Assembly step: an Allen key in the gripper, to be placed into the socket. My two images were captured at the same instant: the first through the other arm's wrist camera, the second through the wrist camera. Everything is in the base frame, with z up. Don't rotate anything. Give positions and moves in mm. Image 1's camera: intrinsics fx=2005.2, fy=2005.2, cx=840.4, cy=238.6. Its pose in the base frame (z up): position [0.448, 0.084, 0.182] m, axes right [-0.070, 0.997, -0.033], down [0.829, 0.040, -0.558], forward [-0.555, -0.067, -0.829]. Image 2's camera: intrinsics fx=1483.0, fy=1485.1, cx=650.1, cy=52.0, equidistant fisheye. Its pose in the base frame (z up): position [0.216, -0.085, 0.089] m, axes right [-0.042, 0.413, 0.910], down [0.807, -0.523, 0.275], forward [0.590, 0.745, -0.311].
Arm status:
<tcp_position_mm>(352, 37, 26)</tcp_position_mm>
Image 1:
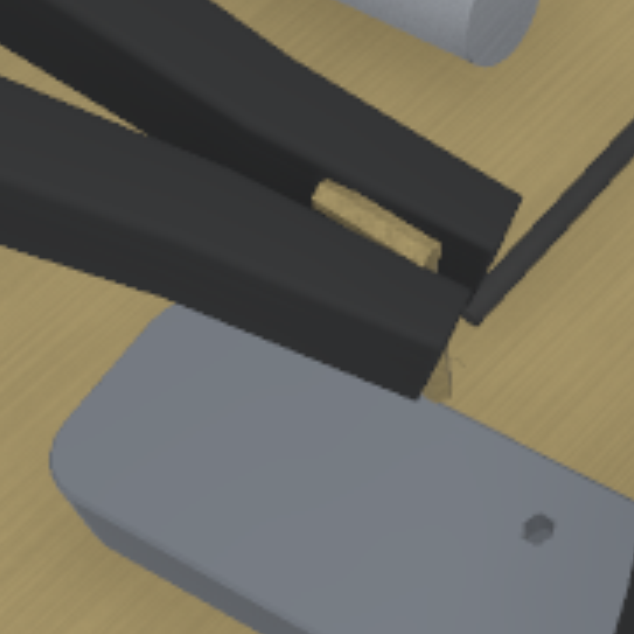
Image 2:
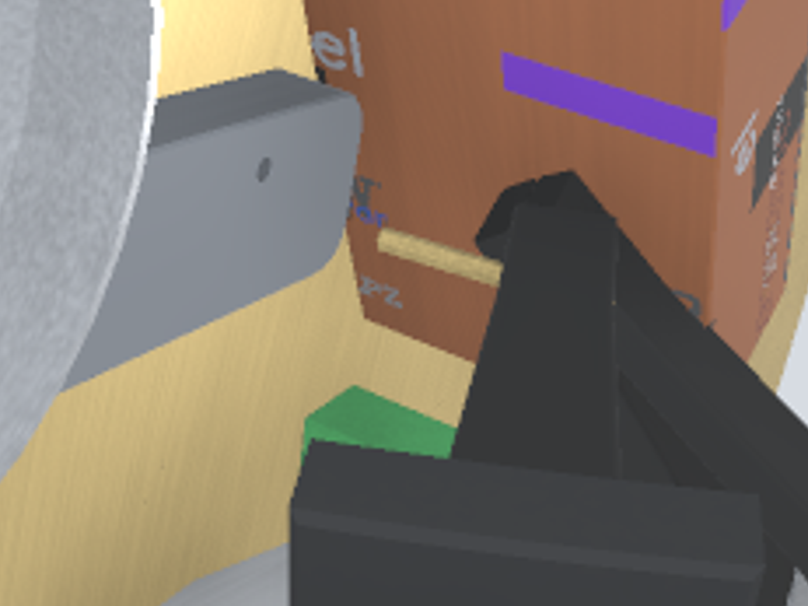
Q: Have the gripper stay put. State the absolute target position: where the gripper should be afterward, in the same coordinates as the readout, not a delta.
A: (352, 37, 26)
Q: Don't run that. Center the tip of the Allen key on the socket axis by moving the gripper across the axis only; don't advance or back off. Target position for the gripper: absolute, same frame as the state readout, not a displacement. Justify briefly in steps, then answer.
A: Now at (352, 37, 26)
Move by (3, 7, 0)
x: 352 + 3 = 355
y: 37 + 7 = 44
z: 26 + 0 = 26
Final answer: (355, 44, 26)
